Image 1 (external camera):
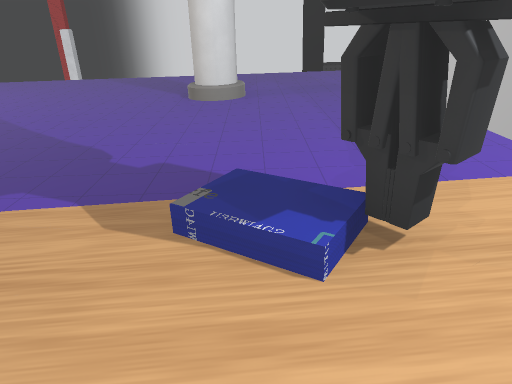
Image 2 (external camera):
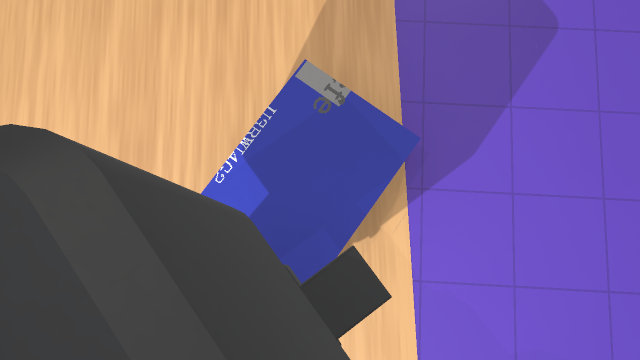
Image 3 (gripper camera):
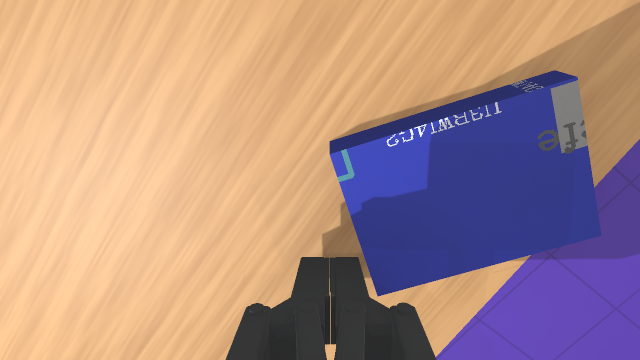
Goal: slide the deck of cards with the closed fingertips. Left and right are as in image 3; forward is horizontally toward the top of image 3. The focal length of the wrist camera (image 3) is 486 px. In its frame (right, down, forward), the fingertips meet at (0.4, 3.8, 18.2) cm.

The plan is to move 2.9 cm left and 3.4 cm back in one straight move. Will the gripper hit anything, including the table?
No.

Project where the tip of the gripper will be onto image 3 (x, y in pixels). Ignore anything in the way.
(256, 354)

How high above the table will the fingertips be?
1.2 cm

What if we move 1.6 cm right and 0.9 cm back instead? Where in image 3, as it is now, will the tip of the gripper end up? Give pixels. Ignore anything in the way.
(370, 300)
